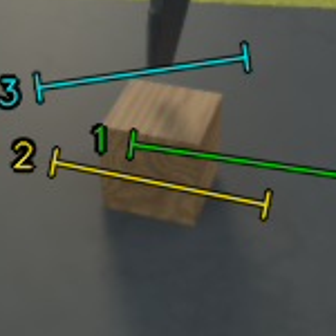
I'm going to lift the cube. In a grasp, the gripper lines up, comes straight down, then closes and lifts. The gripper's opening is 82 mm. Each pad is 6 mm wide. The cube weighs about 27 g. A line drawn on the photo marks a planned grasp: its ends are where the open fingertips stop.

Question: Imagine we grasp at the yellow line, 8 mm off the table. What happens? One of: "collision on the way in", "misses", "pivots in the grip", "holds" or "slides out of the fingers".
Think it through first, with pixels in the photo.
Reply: Open fingertips: (53, 162) and (266, 205)
Way in: clear.
The fingers overlap it by 27 mm from their tips.
Width at the pads: 34 mm
Once gripped, the pads press on it head-on.
Weight: about 27 g
Center of mass: (161, 150), 8 mm horizontally from the middle of where it's gripped
The pads can hold that.
Answer: holds
